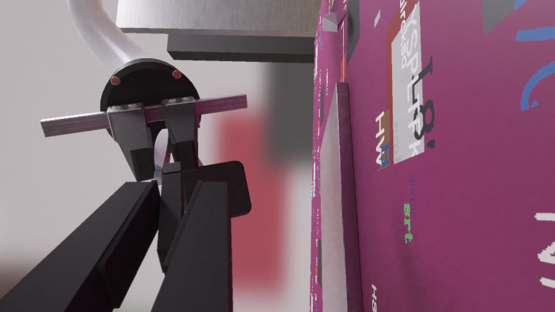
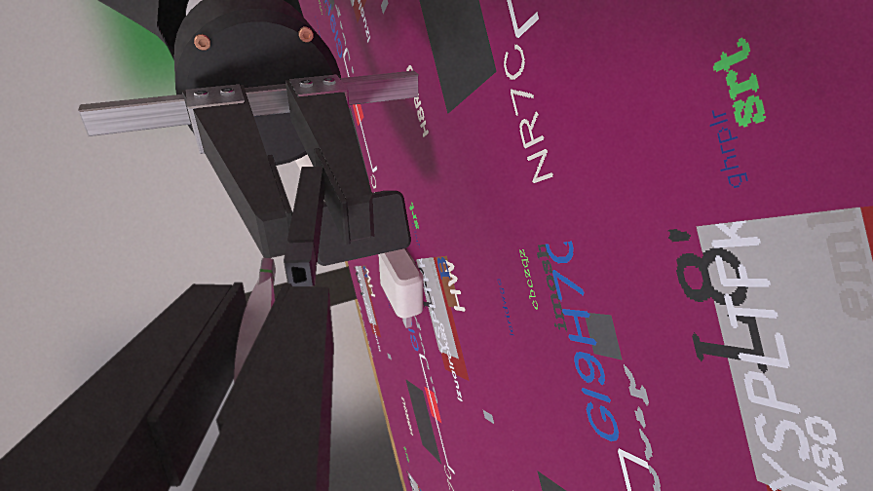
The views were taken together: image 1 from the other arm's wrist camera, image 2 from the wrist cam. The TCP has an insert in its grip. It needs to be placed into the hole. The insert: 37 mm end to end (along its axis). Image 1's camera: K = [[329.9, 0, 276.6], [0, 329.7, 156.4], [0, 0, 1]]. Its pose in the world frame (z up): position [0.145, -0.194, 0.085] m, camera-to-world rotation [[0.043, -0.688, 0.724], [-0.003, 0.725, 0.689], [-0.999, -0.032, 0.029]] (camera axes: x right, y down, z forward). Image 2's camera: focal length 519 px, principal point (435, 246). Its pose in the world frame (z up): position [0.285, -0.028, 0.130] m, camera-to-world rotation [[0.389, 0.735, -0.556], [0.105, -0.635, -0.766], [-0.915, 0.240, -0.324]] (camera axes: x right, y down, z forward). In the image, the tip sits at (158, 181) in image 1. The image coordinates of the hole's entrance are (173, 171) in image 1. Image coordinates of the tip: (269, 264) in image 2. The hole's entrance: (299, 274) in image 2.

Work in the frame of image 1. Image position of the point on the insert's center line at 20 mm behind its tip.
(162, 151)
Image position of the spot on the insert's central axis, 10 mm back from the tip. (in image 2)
(263, 299)
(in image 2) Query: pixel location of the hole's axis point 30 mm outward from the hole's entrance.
(281, 396)
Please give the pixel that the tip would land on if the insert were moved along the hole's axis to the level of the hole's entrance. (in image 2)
(269, 263)
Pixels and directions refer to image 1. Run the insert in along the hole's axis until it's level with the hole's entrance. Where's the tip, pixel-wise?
(158, 181)
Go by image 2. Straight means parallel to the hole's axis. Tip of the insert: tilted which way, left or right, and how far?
3° to the left
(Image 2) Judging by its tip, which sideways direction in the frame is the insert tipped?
Left
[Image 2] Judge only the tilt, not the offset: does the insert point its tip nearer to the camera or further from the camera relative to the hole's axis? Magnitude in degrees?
1 degree nearer
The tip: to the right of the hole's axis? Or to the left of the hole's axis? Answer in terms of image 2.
left
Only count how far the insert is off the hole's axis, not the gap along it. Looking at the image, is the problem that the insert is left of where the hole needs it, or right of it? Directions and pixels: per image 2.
It's left of it.
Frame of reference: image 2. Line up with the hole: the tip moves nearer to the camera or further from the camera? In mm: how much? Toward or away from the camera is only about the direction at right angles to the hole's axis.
1.6 mm further
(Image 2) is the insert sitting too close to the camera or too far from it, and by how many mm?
too close to the camera, 1.6 mm
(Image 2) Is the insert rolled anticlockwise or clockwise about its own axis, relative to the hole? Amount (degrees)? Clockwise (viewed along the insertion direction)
0 degrees
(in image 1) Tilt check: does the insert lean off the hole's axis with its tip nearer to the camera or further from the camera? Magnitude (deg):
3 degrees further
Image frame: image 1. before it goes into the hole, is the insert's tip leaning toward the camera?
no
